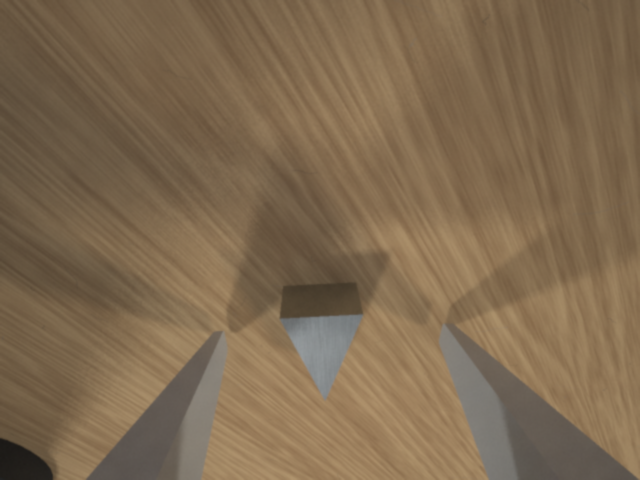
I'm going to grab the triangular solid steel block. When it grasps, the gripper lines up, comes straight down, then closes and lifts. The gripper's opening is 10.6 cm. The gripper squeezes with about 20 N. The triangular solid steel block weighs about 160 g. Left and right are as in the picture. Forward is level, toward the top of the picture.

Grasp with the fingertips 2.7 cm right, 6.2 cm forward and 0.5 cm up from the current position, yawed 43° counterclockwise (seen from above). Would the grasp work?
No
